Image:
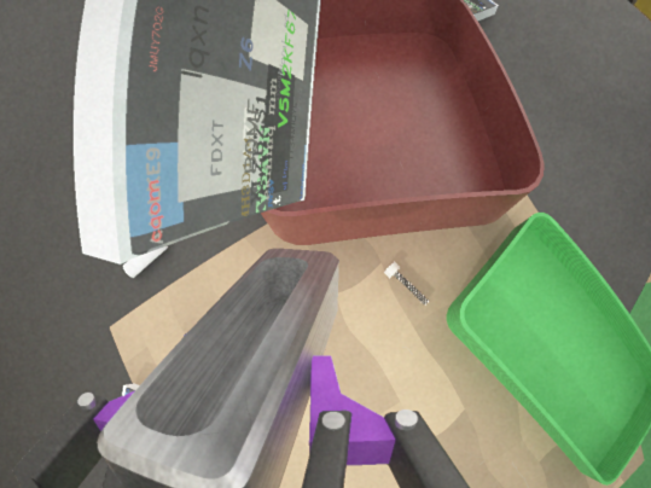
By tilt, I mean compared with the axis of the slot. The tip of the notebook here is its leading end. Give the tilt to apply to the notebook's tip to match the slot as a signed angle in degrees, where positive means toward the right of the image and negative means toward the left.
+4.1°
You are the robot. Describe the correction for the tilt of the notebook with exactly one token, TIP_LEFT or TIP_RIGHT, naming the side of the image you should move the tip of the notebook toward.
TIP_RIGHT
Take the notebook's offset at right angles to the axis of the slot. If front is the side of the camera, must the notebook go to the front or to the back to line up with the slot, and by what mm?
To the front, 15 mm.
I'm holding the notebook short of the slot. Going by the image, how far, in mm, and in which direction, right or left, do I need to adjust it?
3 mm, right
